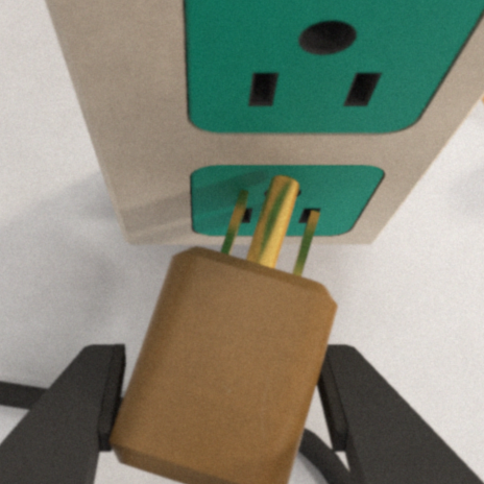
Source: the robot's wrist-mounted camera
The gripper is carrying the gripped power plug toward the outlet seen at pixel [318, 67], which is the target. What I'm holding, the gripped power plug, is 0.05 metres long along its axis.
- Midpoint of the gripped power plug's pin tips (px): (282, 194)
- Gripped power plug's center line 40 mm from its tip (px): (211, 422)
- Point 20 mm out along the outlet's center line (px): (325, 223)
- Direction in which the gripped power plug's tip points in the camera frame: [0.30, -0.93, 0.21]
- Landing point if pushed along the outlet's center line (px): (281, 182)
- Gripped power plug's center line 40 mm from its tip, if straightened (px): (288, 434)
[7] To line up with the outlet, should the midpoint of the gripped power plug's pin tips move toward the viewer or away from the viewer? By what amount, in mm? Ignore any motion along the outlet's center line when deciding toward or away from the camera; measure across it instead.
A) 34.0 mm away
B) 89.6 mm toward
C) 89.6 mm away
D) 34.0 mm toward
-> D
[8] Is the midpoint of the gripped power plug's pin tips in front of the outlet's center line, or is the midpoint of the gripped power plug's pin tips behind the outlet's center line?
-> Behind
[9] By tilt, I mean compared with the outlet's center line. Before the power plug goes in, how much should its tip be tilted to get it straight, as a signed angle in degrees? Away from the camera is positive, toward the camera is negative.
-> -2.9°
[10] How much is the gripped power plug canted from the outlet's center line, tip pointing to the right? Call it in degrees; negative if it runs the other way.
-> 17.3
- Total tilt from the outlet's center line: 17.5°
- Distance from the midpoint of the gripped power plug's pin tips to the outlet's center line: 34.5 mm
